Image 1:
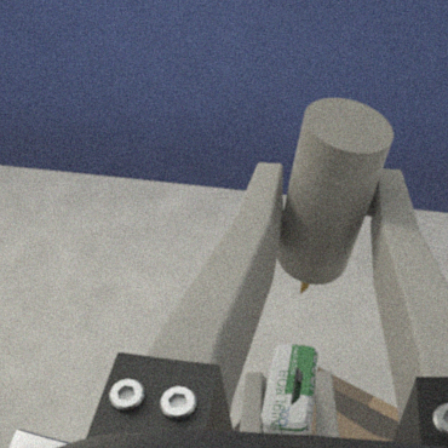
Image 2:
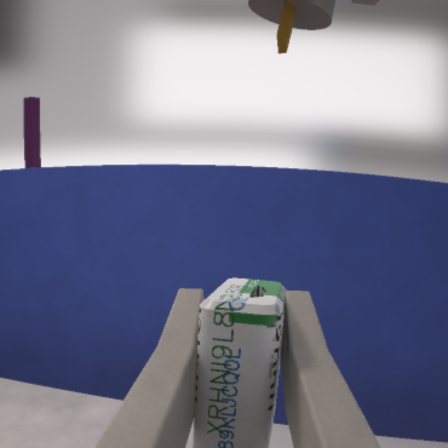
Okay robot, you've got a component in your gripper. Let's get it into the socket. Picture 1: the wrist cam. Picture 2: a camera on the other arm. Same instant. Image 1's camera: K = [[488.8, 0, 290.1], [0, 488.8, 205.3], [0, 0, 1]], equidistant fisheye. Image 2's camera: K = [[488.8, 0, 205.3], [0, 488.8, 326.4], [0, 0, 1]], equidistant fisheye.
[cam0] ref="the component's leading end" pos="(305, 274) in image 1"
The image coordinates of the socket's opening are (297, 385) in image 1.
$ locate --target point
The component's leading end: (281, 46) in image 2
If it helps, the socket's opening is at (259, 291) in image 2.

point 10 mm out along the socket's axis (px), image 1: (297, 371)
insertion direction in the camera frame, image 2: [-0.05, 0.97, 0.24]
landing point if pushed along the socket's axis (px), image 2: (267, 291)

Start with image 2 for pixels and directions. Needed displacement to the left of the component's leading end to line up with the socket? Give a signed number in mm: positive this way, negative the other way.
2

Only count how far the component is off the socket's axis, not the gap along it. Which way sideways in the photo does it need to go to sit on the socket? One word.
left
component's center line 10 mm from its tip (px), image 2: (290, 9)
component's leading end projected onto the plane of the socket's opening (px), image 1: (303, 384)

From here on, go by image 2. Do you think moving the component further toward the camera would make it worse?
No

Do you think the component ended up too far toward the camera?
No
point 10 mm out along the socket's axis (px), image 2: (262, 249)
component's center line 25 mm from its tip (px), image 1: (324, 210)

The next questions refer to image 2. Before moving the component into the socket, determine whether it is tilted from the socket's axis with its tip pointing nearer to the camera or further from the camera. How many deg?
3 deg further

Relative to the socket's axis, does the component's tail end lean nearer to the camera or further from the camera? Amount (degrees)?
3 deg nearer

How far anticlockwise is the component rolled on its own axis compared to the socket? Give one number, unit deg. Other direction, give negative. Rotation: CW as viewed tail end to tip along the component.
2

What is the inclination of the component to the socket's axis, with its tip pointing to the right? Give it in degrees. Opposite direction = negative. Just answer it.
-10
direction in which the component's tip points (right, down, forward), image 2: [-0.22, 0.92, 0.31]
